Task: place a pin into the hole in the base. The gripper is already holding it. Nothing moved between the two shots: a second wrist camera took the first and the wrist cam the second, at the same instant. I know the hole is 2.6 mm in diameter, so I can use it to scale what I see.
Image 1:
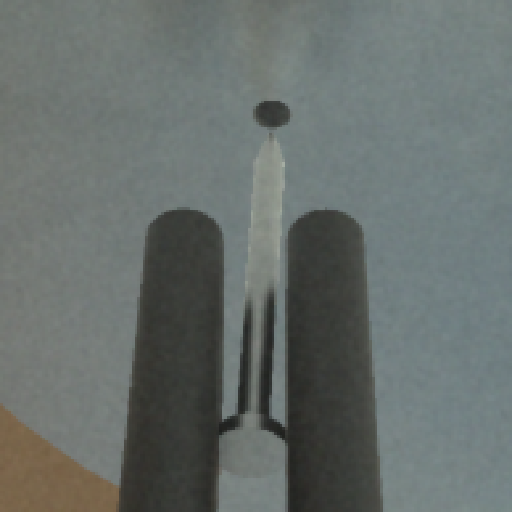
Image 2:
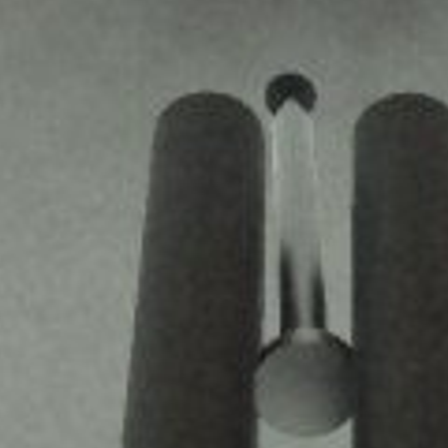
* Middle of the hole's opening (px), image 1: (272, 114)
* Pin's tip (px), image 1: (271, 132)
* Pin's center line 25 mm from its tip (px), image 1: (251, 436)
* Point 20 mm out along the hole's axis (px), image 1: (268, 349)
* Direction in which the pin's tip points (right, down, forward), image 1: [0.04, -0.56, 0.82]
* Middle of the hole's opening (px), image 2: (290, 97)
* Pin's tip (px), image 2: (290, 100)
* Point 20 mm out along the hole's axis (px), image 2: (286, 294)
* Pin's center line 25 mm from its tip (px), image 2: (306, 374)
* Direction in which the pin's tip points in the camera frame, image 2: [-0.05, -0.26, 0.96]
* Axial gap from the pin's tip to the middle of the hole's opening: 0.001 m
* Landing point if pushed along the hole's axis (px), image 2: (290, 89)
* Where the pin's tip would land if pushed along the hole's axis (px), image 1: (272, 119)
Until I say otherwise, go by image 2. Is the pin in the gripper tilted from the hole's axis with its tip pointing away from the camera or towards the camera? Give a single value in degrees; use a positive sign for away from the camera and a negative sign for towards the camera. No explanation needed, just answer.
-1
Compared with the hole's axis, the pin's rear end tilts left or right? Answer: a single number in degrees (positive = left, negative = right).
-2
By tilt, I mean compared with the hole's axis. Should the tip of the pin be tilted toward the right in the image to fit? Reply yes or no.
yes
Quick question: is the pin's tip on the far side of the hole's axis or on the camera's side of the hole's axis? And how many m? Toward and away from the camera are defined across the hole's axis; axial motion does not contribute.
0.000 m
